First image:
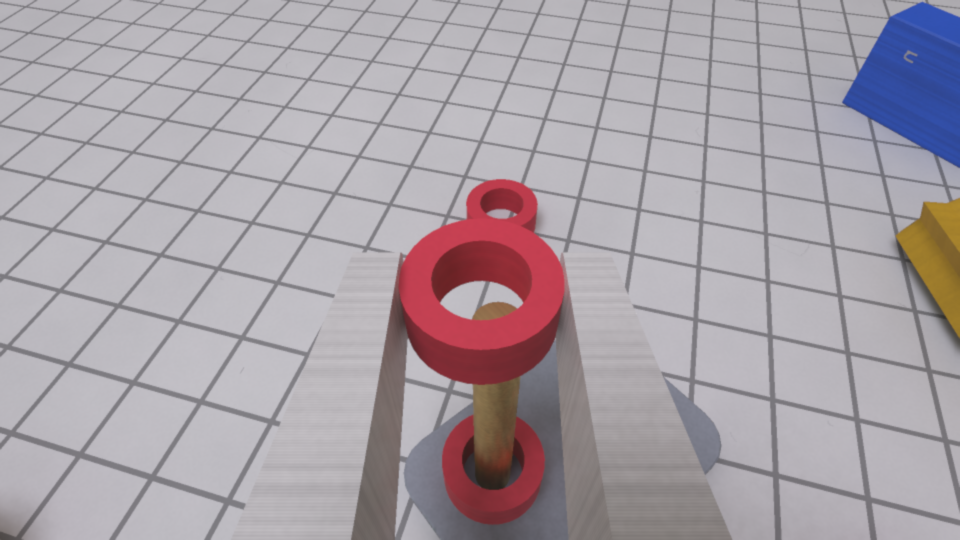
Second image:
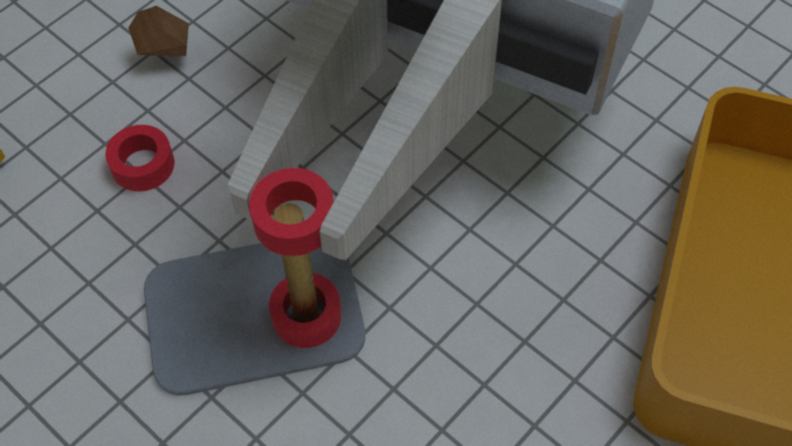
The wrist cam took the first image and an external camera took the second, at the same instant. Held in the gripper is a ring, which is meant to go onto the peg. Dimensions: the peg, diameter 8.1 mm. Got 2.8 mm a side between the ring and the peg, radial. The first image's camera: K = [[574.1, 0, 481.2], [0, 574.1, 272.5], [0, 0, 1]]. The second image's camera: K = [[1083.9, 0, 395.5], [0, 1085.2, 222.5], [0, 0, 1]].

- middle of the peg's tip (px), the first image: x=498, y=323
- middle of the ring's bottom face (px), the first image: x=481, y=317
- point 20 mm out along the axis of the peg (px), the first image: x=501, y=230
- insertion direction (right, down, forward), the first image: [0.00, 0.63, 0.78]
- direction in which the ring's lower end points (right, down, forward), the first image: [0.00, 0.63, 0.78]
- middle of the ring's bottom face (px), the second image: x=294, y=221
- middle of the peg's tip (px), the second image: x=288, y=215
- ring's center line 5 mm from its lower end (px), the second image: x=292, y=211
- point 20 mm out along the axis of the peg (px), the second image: x=281, y=174
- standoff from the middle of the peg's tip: 0.2 mm
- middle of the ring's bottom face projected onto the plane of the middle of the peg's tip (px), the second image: x=294, y=221
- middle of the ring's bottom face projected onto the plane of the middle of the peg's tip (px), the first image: x=481, y=318

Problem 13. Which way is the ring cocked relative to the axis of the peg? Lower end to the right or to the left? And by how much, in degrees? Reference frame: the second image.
left, 0.2 degrees

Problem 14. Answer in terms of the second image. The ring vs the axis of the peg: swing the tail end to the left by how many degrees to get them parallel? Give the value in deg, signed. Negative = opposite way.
0.2

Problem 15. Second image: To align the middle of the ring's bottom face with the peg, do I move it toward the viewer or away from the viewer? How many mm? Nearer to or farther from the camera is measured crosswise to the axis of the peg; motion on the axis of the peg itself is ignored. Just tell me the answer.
away, 2.3 mm

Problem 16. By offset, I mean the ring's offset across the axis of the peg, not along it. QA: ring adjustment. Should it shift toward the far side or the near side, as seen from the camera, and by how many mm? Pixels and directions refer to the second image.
Far side, 2.3 mm

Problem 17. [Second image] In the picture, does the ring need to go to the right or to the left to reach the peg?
It needs to go to the left.

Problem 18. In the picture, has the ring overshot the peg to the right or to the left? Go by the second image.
It has overshot to the right.

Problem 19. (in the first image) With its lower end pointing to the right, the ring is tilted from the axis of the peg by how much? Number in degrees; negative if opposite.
-0.1
